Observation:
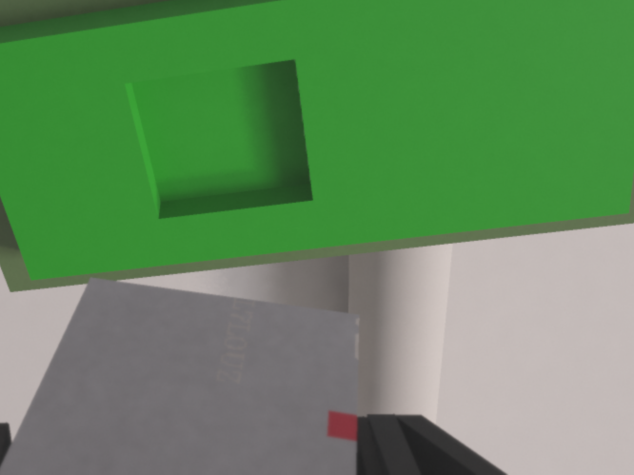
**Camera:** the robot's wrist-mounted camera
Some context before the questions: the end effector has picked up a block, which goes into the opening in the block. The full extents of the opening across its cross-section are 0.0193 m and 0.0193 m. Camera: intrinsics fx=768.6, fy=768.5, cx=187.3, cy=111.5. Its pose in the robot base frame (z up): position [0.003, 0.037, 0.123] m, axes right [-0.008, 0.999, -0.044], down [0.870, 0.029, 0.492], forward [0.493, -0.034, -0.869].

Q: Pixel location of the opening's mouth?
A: (222, 144)
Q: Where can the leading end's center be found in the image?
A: (218, 390)
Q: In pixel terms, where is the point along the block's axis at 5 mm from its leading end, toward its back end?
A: (206, 447)
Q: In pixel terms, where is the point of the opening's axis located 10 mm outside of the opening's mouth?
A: (221, 193)
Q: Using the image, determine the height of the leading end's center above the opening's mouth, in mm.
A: 37.5 mm
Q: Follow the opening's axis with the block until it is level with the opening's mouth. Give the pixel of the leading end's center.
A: (221, 130)
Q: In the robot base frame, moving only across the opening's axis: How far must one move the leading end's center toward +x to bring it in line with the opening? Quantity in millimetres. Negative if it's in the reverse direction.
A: 1.8
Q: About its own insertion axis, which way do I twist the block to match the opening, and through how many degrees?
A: Counterclockwise, through 10 degrees.
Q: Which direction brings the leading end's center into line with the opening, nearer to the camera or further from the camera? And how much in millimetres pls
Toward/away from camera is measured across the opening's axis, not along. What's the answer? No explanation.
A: further, 1.8 mm
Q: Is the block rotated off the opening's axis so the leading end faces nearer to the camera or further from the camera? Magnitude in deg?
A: 0°
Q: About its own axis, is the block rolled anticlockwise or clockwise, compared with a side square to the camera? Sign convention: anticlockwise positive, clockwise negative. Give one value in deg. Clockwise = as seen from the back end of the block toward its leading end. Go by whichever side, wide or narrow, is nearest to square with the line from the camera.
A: 8
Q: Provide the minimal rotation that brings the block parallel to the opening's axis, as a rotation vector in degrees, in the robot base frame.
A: [-9, 0, 0]
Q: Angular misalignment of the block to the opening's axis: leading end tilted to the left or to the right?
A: right
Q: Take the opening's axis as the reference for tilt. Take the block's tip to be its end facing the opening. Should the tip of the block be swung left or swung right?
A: It should be swung left.
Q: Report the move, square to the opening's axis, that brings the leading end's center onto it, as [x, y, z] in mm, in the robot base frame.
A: [1.8, 0.1, 0.0]
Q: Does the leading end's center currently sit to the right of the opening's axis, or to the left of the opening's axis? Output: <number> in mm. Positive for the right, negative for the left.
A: -0.1
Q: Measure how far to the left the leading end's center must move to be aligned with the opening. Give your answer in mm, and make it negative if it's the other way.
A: -0.1
